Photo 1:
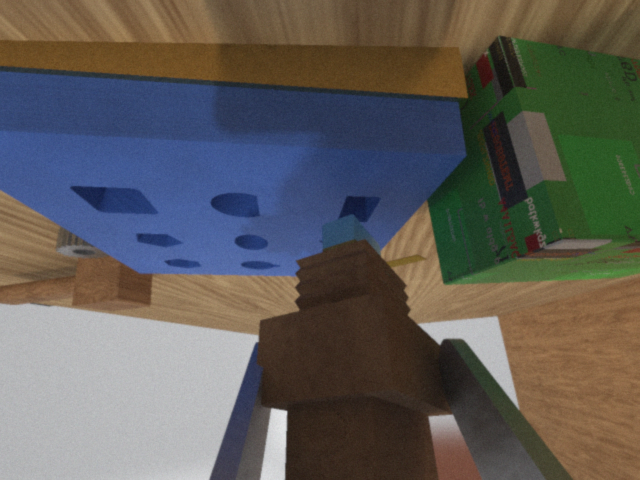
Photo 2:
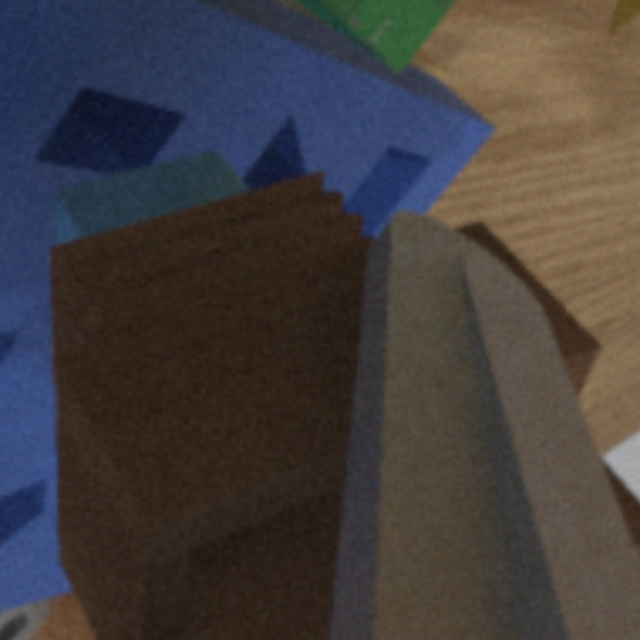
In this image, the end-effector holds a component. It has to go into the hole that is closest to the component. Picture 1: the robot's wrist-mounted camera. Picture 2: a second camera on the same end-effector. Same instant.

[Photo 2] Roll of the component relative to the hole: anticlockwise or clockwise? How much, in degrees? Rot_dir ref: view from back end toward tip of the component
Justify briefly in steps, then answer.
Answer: Across its tip, its midline runs from (56, 223) to (210, 181)
Matched to the hole, that would run from (72, 180) to (193, 221)
So it's rolled about 36° anticlockwise
Final answer: Anticlockwise, 36°
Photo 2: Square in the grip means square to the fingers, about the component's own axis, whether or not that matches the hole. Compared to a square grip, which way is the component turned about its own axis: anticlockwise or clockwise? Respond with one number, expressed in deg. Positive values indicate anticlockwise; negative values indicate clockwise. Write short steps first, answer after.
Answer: Across its tip, its midline runs from (56, 223) to (210, 181)
Square in the fingers, that would run from (67, 187) to (197, 214)
So it's rolled about 30° anticlockwise
Final answer: 30
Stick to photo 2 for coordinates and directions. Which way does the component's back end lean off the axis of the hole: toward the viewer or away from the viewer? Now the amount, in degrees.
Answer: Toward, 13°
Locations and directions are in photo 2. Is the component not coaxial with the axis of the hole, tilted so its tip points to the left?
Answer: No
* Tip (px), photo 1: (352, 234)
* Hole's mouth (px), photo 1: (357, 210)
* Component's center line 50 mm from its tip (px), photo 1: (363, 377)
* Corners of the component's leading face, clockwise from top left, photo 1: (322, 224), (352, 213), (378, 244), (351, 252)
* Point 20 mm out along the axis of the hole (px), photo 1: (359, 260)
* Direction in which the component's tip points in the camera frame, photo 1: [-0.02, -0.84, 0.54]
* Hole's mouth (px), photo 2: (113, 136)
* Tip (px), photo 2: (135, 201)
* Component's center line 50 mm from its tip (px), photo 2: (324, 472)
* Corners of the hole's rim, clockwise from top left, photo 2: (83, 86), (187, 114), (140, 179), (32, 160)
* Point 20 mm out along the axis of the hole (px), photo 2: (199, 227)
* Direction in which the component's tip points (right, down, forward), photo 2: [-0.49, -0.64, 0.59]
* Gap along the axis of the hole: 11.2 mm
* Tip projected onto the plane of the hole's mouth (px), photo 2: (88, 150)
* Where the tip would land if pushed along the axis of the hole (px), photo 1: (351, 206)
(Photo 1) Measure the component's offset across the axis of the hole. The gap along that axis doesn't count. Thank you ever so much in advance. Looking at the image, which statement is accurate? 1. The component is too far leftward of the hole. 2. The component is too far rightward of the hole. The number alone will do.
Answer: 1
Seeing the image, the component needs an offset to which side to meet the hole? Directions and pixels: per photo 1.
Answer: The right
